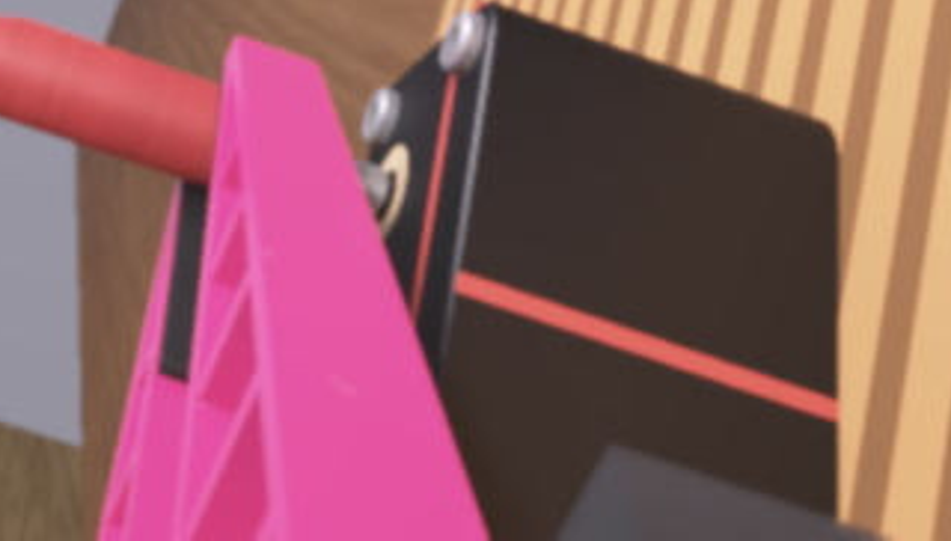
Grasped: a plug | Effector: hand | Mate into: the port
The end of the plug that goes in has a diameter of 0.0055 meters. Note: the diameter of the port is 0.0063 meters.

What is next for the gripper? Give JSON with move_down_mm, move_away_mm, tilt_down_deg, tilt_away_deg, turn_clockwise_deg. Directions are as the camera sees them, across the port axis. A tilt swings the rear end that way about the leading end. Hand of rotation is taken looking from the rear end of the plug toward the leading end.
{"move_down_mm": 0.0, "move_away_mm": -0.1, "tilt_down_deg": 0, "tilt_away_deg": 0, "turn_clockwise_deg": 0}
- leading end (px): (385, 195)
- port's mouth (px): (386, 195)
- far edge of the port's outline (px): (379, 193)
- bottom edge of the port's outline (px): (378, 222)
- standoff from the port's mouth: 0 mm
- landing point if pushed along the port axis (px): (386, 195)
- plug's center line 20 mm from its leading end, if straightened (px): (221, 138)
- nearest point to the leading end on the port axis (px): (385, 195)
